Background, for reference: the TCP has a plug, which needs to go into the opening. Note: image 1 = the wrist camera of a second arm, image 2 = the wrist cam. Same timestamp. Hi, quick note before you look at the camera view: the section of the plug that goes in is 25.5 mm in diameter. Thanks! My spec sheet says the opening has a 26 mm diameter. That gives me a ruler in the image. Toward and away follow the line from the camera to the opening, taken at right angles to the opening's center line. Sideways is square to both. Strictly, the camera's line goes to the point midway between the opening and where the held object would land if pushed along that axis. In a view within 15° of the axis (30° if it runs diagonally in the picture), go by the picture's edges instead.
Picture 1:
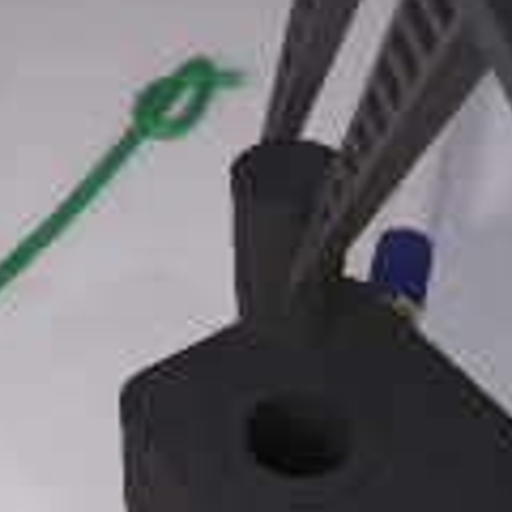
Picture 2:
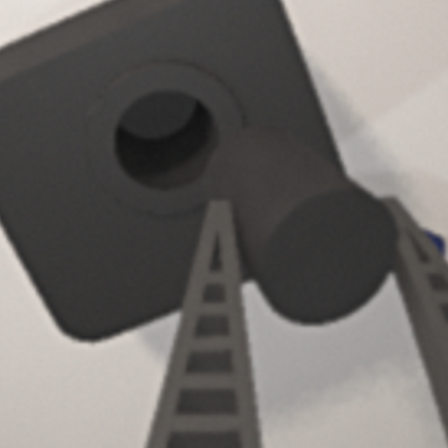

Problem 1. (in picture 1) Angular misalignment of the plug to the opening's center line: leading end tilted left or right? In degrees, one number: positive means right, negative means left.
2

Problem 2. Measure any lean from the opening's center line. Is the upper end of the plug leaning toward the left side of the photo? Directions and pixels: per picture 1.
Yes

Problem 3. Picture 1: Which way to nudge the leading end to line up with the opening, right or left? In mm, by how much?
Right, 5.0 mm

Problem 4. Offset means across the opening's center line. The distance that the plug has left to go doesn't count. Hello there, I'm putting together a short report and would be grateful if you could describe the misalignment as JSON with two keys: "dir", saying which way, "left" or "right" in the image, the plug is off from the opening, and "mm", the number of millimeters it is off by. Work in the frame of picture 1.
{"dir": "left", "mm": 5.0}

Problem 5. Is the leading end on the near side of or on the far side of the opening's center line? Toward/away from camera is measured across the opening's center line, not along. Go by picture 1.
Far side

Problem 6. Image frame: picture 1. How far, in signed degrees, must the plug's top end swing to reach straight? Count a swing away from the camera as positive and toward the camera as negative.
-7°

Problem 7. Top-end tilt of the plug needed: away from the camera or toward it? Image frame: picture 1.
The top end needs tilting 7° toward the camera.
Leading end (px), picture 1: (287, 314)
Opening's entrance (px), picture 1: (298, 434)
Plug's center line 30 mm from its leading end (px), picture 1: (291, 208)
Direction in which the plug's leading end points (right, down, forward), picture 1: [-0.02, 0.82, 0.58]
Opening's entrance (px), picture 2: (166, 141)
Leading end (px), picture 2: (255, 176)
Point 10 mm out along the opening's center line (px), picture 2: (171, 155)
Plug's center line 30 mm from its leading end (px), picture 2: (309, 236)
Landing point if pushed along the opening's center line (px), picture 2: (235, 140)
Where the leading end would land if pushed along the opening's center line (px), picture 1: (282, 380)

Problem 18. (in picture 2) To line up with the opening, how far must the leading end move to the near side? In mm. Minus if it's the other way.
7.2

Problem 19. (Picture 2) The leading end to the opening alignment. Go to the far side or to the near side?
Near side
